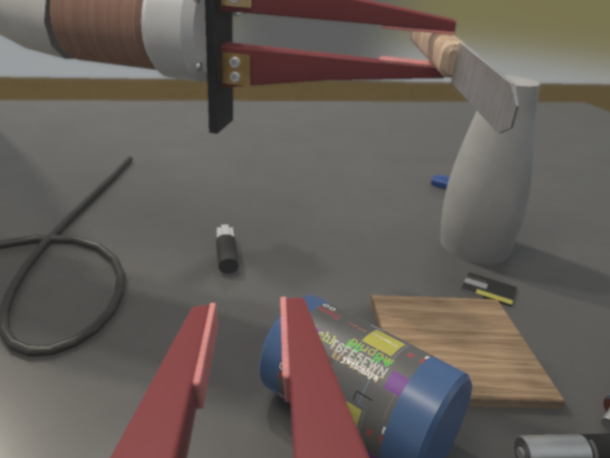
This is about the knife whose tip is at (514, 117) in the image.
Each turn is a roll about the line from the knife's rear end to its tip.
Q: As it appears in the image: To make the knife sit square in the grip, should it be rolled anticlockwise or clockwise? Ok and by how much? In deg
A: anticlockwise, 2 degrees
